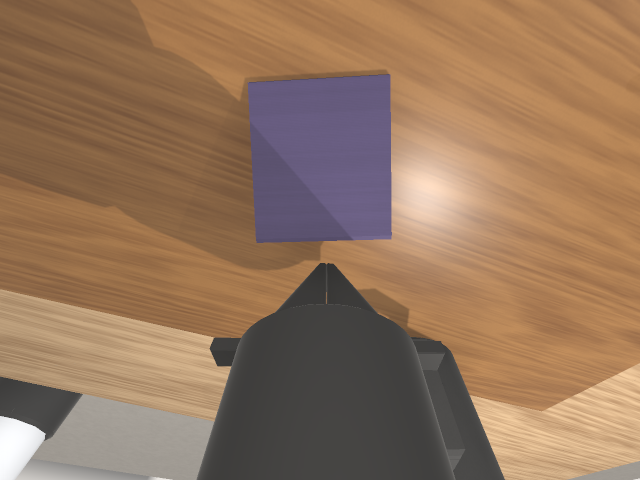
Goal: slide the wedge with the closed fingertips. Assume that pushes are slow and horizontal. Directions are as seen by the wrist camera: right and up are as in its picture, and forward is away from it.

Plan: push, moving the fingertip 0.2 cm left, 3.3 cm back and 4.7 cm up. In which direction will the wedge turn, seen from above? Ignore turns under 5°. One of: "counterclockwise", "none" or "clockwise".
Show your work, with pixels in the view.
The push goes from [326, 273] to [323, 179].
In the view, it goes mostly up.
The center of mass is at [321, 174].
The push's line passes through the center of mass.
Pushing up, through the center of mass, slides it with almost no turn.
Answer: none

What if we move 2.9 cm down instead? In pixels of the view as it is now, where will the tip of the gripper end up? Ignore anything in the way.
[326, 324]

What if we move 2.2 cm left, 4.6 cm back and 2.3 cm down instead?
[274, 344]
